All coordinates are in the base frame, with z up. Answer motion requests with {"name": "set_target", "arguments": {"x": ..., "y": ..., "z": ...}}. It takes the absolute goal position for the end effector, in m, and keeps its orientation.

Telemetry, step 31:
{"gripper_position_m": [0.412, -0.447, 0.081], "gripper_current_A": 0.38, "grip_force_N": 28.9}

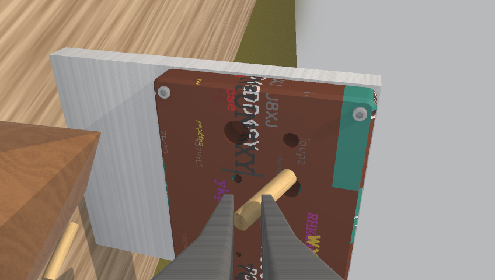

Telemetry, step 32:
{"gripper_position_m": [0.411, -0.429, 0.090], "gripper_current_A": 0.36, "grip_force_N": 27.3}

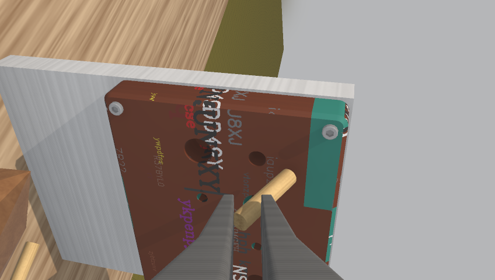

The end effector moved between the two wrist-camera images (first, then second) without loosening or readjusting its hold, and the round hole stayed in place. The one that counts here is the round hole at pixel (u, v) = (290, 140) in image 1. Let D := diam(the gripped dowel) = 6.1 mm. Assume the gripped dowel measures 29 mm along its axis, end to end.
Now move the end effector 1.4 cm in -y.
{"name": "set_target", "arguments": {"x": 0.411, "y": -0.443, "z": 0.090}}

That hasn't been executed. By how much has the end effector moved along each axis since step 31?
[-0.001, 0.018, 0.009]
